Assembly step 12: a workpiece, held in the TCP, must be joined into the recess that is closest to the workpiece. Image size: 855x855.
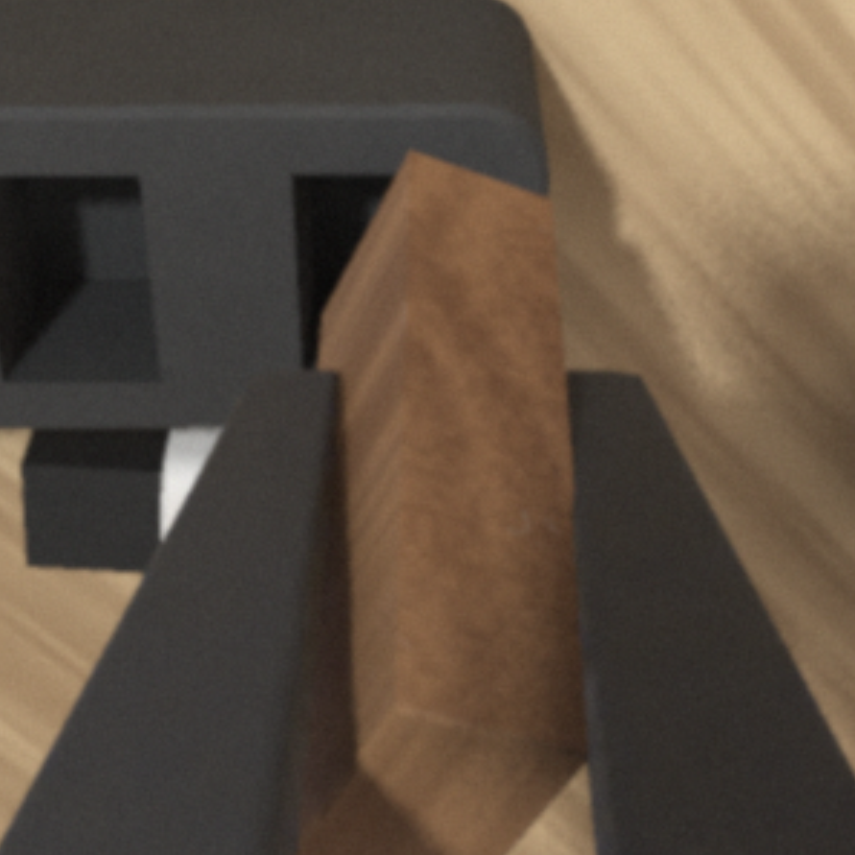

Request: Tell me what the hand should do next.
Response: Swing the workpiece's tail end 10° towards the camera, pivoting on its tip. Twist it 24° counterclockwise, as seen from its tail end. Move the workpiece 5.2 mm left and 5.8 mm away from the camera. Then push it straight in.
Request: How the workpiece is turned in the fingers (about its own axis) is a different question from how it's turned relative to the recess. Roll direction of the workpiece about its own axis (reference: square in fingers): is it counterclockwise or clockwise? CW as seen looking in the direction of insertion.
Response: Clockwise
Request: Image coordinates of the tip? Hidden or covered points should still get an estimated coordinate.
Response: (433, 256)
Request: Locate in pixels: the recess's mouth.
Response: (378, 281)
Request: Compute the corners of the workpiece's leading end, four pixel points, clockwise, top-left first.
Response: (412, 152), (545, 198), (453, 350), (328, 310)
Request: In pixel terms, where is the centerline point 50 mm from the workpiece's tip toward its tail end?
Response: (430, 716)
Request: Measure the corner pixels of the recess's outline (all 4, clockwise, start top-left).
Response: (291, 174), (461, 173), (460, 380), (302, 381)
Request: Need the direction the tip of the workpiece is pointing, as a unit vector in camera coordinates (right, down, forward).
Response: [0.00, -0.65, 0.76]
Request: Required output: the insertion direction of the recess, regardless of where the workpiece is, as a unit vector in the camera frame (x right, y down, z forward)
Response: [-0.01, -0.51, 0.86]
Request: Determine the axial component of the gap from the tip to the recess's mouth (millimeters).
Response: 5.0 mm
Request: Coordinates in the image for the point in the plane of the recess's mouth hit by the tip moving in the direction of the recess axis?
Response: (433, 229)
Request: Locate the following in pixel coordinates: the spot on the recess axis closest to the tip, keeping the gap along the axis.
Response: (377, 308)
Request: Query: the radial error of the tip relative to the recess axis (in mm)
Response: 7.8 mm
